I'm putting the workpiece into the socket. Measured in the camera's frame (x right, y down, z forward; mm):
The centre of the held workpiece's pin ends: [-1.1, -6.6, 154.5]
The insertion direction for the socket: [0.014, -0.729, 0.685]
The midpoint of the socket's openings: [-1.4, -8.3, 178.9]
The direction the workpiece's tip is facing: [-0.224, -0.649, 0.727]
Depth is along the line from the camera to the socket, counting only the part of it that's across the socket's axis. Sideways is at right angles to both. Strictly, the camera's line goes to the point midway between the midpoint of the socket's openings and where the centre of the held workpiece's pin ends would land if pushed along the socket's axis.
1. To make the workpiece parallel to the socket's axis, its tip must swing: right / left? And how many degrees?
13.6 degrees right
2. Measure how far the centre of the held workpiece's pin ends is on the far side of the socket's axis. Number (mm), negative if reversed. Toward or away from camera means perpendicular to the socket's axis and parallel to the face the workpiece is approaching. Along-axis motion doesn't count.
-16.7
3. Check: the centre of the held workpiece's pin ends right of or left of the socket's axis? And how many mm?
0.1 mm right
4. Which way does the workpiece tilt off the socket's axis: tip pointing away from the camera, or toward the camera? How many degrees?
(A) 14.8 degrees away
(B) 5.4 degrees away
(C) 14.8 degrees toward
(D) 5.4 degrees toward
B
